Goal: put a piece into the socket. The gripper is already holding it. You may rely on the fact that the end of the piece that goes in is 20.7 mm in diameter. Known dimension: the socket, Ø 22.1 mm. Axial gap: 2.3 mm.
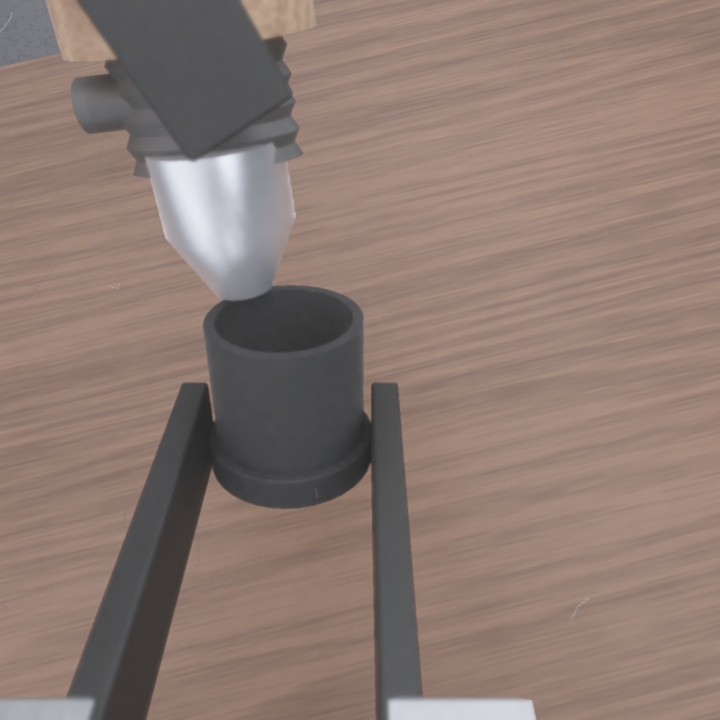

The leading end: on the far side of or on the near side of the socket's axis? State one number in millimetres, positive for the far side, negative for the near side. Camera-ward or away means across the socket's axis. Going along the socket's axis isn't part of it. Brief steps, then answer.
Leading end at x=244, y=287, socket at x=284, y=318
Gap along the axis ≈ 2.3 mm
Pushed straight in, it lands at x=245, y=300
Its miss has a component of 20.2 px to the far side
Scale that way ≈ 2.69 px/mm
Offset = 20.2 / 2.69 = 7.5 mm
So: 7.5

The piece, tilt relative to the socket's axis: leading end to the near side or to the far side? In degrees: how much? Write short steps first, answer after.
If it were straight, the piece would be seen about 66° from end-on
It's seen about 68° from end-on
Its tail end leans 68 - 66 = 2° to the far side, so its leading end points to the near side
So: 2° to the near side

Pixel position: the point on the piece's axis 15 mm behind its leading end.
x=225, y=199

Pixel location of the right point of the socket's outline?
x=352, y=313

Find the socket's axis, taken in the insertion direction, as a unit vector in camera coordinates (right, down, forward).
[0.00, 0.86, 0.51]

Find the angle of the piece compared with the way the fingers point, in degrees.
23

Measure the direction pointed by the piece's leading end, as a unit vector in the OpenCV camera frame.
[0.11, 0.87, 0.49]

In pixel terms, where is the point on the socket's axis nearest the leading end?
x=283, y=305
